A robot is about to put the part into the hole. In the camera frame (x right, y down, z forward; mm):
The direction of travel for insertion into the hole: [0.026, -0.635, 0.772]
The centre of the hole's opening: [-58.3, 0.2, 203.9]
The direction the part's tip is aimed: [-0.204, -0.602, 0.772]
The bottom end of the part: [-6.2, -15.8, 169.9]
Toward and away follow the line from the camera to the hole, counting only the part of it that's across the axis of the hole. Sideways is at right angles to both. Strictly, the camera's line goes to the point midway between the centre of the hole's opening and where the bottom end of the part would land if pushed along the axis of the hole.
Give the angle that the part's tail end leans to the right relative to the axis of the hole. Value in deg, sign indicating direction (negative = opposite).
+12
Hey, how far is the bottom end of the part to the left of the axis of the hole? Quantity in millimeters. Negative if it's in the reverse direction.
-39.6
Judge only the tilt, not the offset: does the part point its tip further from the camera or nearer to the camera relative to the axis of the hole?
Further
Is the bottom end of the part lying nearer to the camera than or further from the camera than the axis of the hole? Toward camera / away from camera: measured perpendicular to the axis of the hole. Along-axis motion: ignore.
Nearer
